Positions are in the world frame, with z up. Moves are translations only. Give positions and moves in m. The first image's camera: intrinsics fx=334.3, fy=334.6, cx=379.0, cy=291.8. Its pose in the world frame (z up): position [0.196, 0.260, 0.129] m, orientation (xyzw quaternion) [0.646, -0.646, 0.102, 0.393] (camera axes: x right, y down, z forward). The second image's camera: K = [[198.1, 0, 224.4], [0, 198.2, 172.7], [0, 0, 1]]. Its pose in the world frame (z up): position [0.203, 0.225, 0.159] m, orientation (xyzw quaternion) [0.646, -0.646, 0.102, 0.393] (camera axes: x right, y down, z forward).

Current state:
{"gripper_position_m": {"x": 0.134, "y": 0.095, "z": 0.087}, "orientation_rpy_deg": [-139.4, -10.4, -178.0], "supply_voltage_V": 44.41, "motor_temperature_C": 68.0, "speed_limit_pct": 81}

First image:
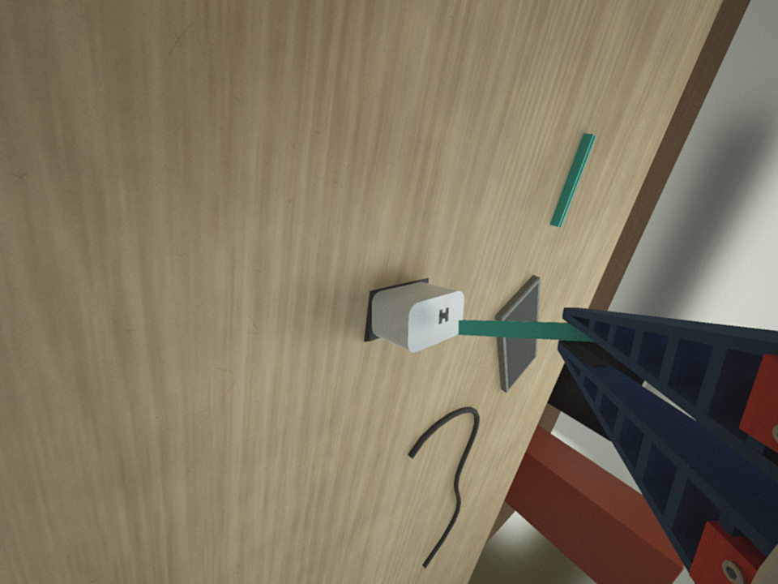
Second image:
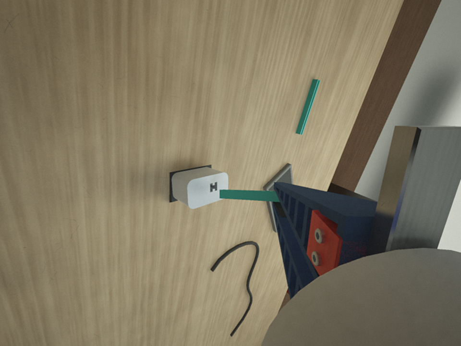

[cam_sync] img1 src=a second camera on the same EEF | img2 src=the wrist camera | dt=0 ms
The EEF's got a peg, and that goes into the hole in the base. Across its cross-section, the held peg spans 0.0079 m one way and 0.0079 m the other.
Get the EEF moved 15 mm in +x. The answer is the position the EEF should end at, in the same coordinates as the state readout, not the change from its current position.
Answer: {"x": 0.149, "y": 0.095, "z": 0.087}

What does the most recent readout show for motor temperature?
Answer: 68.0 C
